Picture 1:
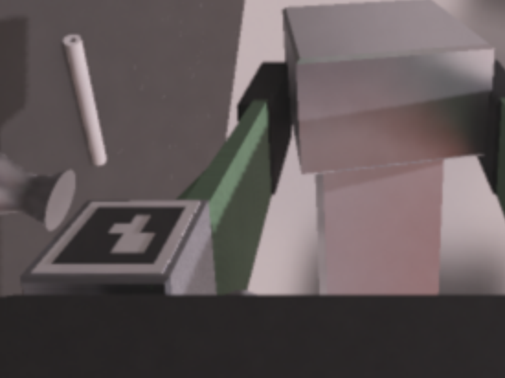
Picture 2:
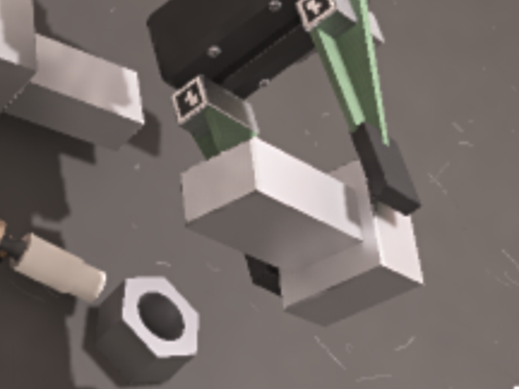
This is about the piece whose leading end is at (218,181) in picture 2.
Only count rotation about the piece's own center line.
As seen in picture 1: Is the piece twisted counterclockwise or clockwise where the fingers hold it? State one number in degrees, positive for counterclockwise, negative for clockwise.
12

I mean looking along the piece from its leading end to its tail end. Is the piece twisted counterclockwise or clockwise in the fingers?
clockwise

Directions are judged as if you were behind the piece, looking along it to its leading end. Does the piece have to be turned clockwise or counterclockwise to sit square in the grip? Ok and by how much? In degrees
clockwise, 12°

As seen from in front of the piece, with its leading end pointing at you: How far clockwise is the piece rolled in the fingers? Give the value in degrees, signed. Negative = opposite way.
12
